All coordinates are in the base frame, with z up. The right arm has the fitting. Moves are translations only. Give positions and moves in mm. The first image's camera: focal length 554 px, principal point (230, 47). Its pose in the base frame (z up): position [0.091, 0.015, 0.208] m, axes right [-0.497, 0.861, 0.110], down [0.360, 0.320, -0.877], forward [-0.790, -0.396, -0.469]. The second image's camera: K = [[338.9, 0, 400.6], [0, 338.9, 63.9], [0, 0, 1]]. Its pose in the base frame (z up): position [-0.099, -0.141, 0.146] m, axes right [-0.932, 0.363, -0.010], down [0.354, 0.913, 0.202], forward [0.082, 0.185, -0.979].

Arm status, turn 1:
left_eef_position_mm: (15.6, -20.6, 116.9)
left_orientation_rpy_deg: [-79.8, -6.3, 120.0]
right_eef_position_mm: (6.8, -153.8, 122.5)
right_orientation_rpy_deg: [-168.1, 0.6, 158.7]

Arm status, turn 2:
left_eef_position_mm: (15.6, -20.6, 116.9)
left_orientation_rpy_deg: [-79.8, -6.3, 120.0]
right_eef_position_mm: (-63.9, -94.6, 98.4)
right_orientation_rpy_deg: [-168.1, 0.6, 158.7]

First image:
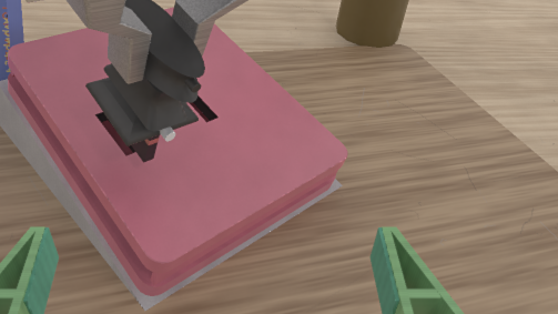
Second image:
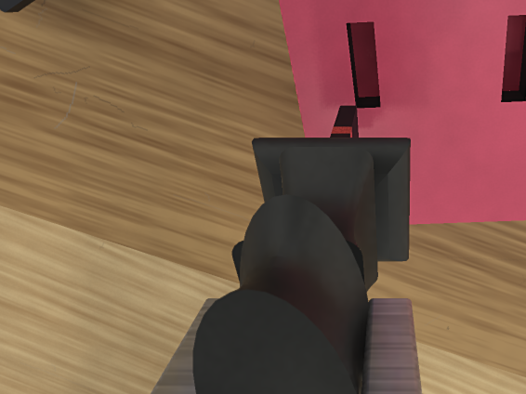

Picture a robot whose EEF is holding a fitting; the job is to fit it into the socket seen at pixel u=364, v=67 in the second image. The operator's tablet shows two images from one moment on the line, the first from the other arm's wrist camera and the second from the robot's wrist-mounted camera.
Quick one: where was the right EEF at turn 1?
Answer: (6.8, -153.8, 122.5)
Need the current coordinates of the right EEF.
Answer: (-63.9, -94.6, 98.4)
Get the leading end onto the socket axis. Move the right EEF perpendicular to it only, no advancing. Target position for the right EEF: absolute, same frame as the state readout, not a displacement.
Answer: (-73.5, -110.1, 102.1)
